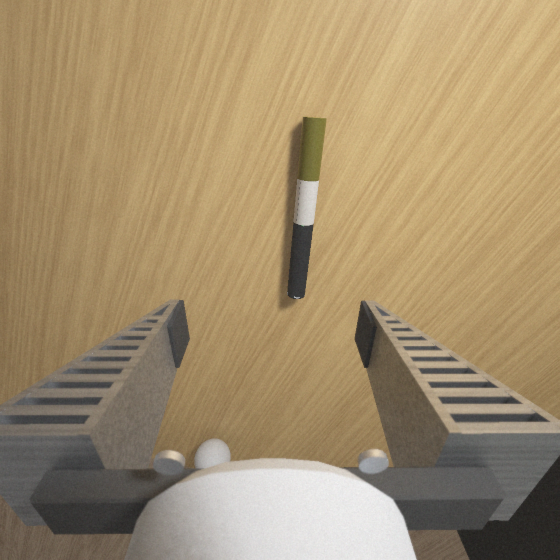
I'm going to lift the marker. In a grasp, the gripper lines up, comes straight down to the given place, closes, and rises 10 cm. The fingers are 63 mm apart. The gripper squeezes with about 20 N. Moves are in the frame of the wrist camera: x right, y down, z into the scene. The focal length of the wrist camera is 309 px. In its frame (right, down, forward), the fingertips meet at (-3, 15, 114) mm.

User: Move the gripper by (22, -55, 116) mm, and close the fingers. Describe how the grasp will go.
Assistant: The fingers miss it, and close on air.

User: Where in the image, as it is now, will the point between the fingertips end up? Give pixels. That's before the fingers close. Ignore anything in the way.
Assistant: (306, 225)

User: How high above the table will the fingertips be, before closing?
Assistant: 21 mm
